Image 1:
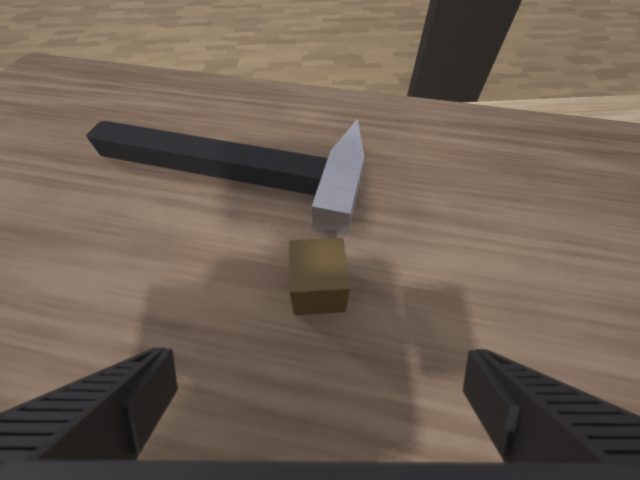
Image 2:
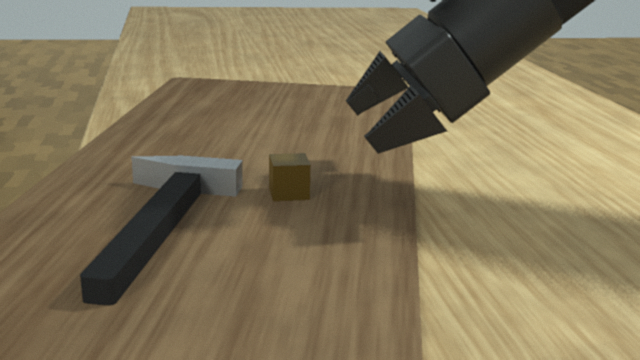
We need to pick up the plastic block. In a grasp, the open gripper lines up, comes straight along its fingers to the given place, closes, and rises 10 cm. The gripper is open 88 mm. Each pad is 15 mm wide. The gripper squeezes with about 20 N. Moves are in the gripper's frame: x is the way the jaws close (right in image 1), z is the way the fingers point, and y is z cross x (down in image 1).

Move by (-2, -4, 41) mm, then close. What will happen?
The fingers miss it, and close on air.
